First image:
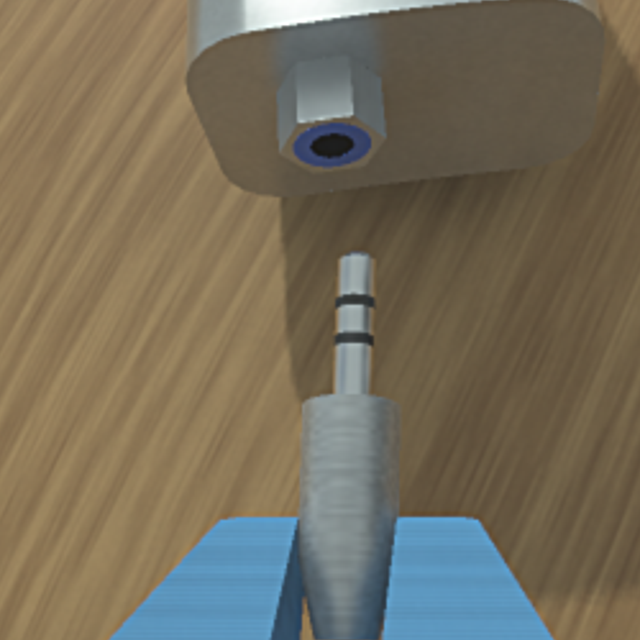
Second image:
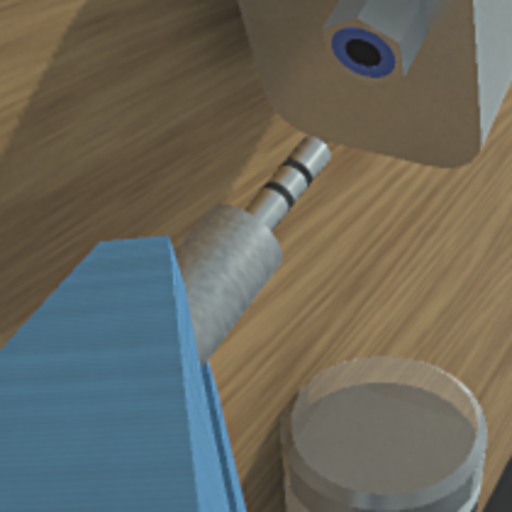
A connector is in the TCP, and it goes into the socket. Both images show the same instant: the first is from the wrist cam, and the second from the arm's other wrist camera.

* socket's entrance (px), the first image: [332, 145]
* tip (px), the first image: [357, 257]
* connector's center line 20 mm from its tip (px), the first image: [349, 474]
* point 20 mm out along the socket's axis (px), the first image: [346, 333]
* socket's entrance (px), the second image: [363, 52]
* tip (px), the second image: [318, 146]
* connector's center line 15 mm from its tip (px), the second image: [238, 245]
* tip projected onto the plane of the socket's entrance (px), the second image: [364, 62]
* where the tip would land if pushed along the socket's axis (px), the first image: [348, 143]
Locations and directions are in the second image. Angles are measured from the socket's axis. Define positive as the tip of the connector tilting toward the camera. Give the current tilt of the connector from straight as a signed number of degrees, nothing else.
-4
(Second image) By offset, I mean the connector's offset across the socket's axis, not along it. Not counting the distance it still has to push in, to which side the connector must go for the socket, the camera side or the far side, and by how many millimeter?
To the camera side, 1.4 mm.
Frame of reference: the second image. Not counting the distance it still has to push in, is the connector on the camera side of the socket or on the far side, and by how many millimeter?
On the far side, 1.4 mm.
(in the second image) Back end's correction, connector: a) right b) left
a
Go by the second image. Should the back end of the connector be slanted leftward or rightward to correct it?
It should be slanted rightward.
